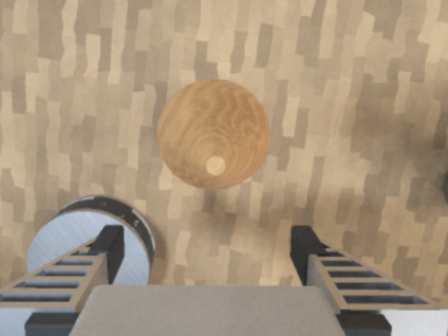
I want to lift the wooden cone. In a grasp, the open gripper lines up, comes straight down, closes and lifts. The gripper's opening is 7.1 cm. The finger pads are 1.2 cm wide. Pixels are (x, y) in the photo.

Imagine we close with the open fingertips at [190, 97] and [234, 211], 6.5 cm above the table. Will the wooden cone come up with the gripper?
Yes.
